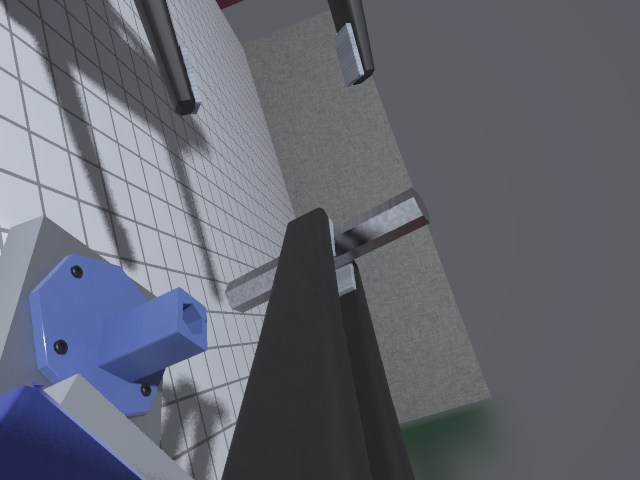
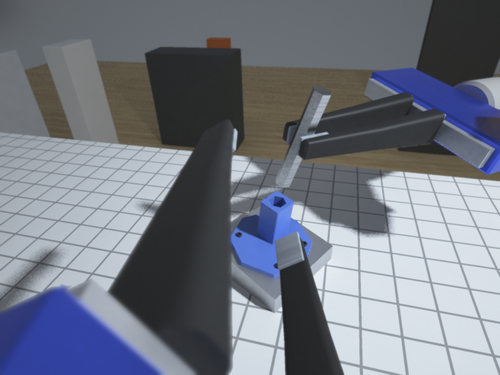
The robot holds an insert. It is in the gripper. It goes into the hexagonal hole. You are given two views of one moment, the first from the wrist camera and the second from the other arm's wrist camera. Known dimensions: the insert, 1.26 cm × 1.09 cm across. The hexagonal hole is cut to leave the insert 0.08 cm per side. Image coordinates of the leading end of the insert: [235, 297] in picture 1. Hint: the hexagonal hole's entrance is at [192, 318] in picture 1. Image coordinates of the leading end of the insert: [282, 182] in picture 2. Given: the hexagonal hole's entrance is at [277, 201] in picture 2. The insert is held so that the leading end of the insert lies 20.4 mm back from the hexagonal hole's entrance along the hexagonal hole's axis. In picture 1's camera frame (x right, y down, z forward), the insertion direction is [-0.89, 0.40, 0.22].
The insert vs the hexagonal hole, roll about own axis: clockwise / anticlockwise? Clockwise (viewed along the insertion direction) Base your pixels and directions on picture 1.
clockwise
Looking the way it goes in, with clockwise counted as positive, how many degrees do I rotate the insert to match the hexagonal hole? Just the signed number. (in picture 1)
-20
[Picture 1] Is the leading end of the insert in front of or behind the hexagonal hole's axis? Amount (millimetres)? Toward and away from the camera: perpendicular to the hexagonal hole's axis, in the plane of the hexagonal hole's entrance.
in front, 1.3 mm
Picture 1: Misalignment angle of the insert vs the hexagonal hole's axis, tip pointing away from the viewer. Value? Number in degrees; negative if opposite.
+11
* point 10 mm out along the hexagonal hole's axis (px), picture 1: [214, 309]
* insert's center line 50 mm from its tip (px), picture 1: [347, 242]
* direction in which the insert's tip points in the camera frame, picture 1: [-0.82, 0.42, 0.39]
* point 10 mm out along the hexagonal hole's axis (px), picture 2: [279, 192]
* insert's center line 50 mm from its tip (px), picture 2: [306, 128]
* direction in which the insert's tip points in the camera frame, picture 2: [-0.25, 0.72, 0.65]
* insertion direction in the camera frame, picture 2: [-0.07, 0.78, 0.63]
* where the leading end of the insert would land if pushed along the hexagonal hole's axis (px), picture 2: [279, 202]
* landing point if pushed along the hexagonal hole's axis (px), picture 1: [190, 317]
